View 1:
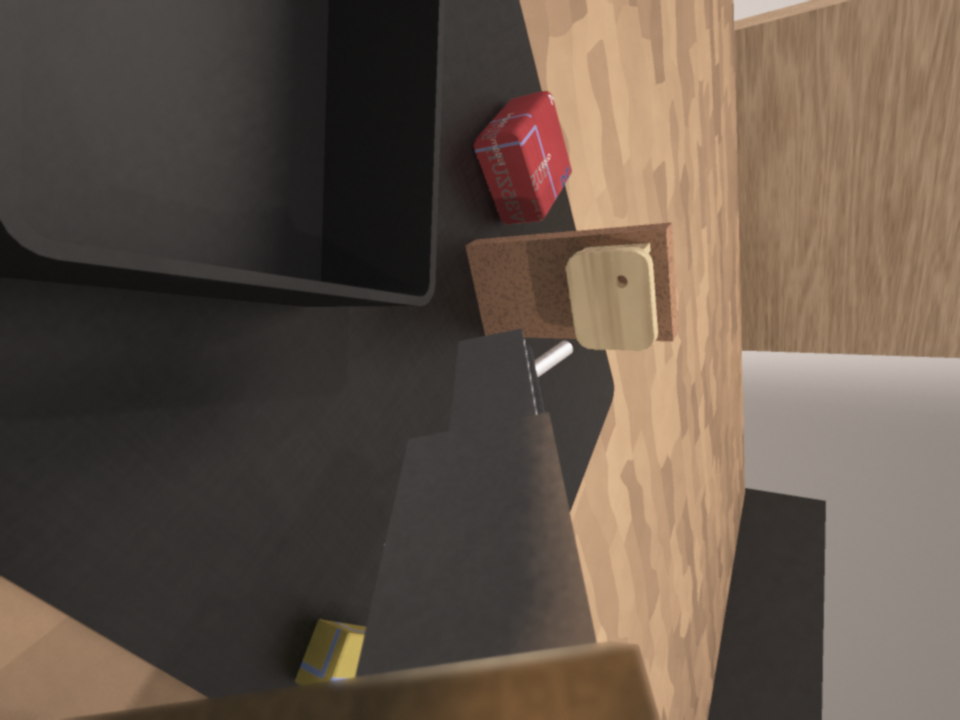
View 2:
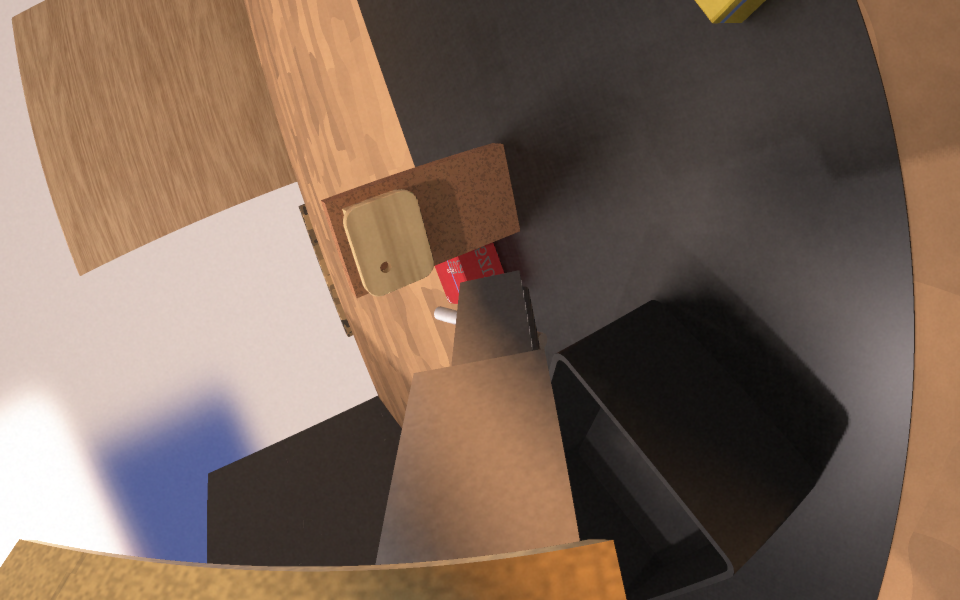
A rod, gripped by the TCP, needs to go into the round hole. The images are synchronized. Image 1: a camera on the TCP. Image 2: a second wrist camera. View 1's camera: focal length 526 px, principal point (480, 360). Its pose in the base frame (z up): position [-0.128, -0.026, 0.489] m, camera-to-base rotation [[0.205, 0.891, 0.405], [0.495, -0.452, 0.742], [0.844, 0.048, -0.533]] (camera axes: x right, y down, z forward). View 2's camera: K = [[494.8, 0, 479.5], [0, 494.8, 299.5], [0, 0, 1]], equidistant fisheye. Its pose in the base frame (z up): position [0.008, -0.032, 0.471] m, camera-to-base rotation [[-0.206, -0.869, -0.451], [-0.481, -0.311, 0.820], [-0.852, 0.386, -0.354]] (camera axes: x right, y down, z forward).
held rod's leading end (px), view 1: (566, 347)
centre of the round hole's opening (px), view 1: (621, 281)
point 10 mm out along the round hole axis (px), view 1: (612, 291)
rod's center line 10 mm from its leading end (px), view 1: (544, 362)
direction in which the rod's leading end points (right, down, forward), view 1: [0.71, -0.45, 0.55]
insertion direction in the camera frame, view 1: [0.49, -0.45, 0.74]
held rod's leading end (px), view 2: (439, 312)
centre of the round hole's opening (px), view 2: (385, 267)
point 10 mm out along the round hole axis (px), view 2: (393, 273)
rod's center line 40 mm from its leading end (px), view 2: (537, 339)
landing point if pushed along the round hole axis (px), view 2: (384, 268)
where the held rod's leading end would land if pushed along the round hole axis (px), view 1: (623, 281)

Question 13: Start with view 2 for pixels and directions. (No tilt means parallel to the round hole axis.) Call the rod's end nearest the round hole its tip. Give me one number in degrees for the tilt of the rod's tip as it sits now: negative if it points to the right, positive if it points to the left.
+16°

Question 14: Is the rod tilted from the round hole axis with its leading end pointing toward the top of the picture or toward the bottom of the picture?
down

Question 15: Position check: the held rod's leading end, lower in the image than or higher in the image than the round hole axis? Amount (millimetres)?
lower, 0.2 mm

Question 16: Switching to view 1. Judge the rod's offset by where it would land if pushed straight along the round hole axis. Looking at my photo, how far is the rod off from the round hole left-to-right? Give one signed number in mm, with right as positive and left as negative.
+0.7 mm
